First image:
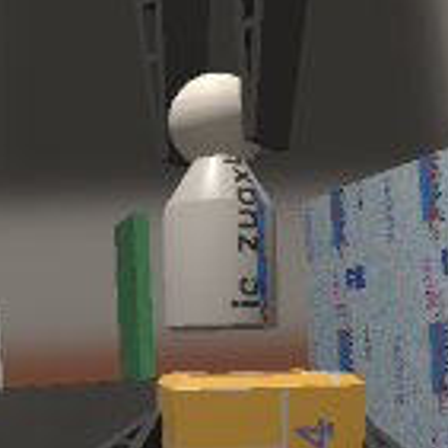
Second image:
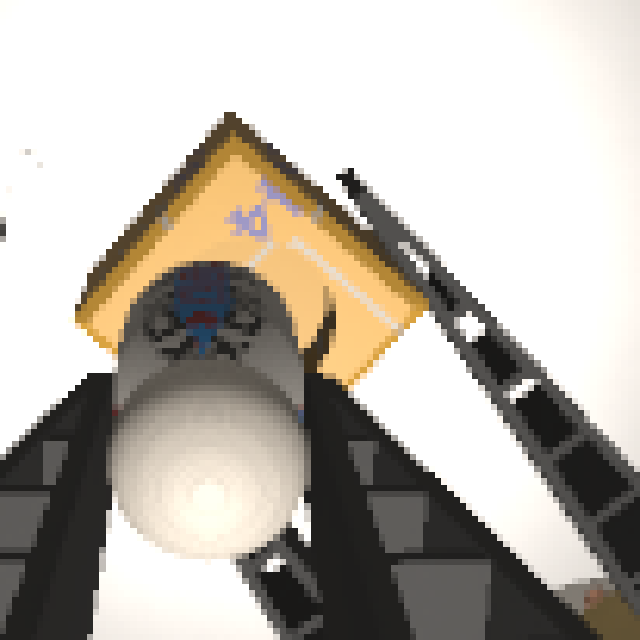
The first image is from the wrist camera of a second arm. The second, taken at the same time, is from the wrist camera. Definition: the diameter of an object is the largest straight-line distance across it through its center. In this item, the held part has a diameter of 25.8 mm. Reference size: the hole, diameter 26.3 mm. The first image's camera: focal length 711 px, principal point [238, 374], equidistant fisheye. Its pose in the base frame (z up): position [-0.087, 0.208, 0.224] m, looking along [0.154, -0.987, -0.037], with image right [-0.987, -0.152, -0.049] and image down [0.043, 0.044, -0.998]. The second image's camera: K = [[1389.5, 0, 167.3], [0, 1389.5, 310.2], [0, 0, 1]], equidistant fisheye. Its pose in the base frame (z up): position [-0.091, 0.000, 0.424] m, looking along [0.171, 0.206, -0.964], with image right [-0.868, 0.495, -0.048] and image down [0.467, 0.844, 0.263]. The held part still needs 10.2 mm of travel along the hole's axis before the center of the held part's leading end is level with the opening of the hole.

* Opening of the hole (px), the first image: [247, 373]
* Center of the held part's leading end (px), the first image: [221, 328]
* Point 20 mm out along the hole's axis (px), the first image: [245, 283]
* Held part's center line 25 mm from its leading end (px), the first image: [219, 219]
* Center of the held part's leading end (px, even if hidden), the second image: [209, 345]
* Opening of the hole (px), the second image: [249, 321]
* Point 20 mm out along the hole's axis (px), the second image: [253, 357]
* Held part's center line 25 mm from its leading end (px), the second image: [209, 397]
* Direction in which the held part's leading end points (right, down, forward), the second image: [0.03, -0.24, 0.97]
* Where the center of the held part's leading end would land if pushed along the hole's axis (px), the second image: [209, 327]
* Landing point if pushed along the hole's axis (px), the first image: [222, 374]

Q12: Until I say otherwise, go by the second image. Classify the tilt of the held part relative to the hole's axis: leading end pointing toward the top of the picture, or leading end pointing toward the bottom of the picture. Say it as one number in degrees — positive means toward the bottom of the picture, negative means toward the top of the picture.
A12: 0

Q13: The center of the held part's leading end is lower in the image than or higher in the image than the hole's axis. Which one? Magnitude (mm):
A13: 1.1 mm lower

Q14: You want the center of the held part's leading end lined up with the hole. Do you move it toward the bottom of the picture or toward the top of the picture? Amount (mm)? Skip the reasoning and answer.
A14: 1.1 mm up
